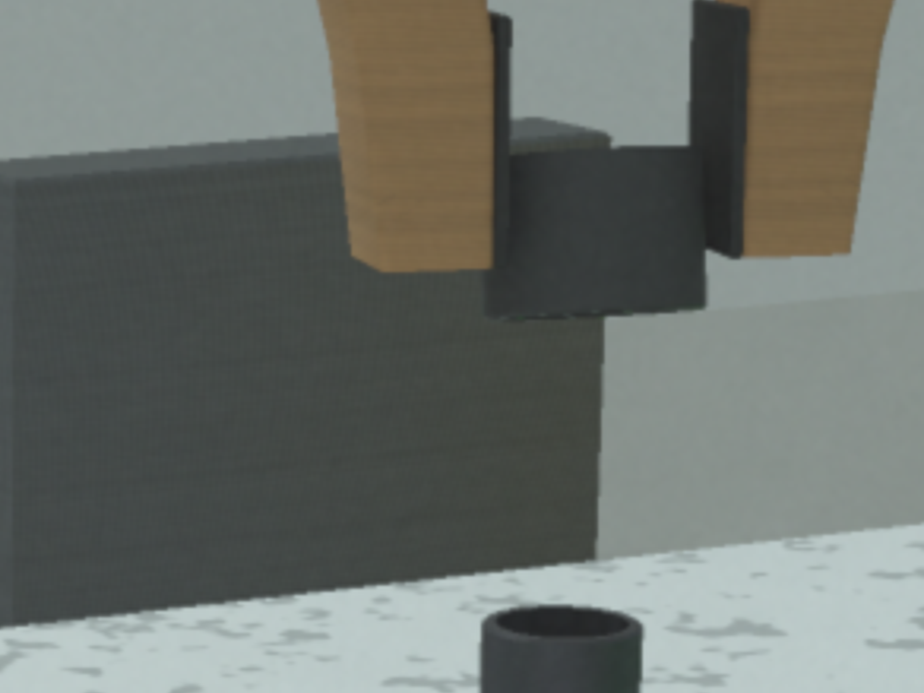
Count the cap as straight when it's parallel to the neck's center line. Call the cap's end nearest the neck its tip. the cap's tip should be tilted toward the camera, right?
no
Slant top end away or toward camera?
toward
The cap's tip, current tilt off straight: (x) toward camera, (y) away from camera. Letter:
x
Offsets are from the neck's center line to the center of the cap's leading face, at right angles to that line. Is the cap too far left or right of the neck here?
right
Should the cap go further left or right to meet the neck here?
left
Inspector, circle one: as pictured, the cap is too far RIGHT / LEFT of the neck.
Right
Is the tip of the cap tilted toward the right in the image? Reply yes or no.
yes
